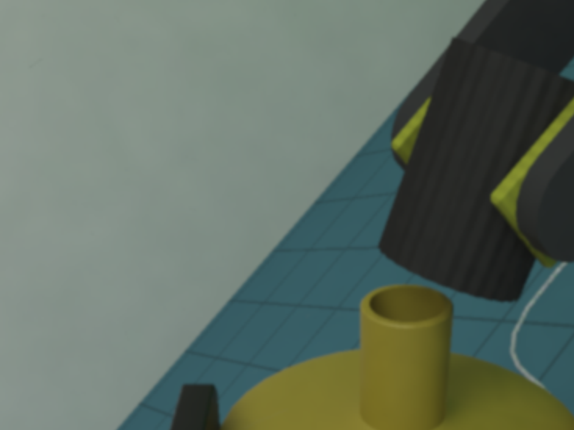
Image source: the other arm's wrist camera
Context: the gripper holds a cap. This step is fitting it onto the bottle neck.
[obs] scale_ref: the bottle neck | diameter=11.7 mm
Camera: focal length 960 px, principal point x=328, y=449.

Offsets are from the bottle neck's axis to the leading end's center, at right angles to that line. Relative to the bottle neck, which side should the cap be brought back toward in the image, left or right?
Left
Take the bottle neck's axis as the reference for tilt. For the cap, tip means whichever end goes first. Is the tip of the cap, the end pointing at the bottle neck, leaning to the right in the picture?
No
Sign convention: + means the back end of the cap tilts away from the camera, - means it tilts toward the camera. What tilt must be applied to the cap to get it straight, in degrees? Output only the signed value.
-12.9
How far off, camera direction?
1 mm too close to the camera.
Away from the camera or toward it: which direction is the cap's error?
Toward the camera.
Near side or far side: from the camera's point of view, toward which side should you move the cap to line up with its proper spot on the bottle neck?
Far side
